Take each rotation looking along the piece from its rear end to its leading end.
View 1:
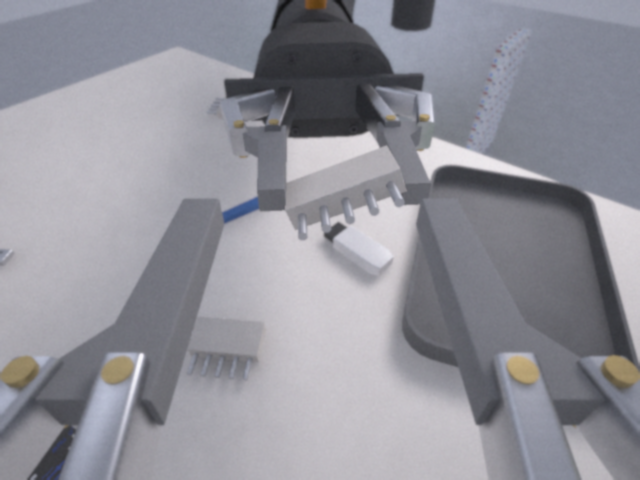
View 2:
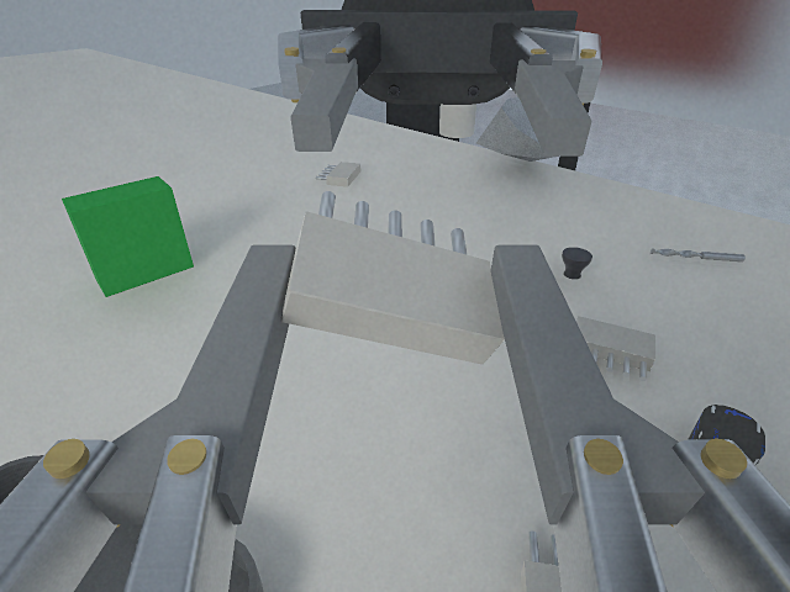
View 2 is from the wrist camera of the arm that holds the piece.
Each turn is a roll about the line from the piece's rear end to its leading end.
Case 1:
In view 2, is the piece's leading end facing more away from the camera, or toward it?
Away

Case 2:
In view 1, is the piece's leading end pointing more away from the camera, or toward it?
Toward

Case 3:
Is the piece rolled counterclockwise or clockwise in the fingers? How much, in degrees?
Clockwise, 20°
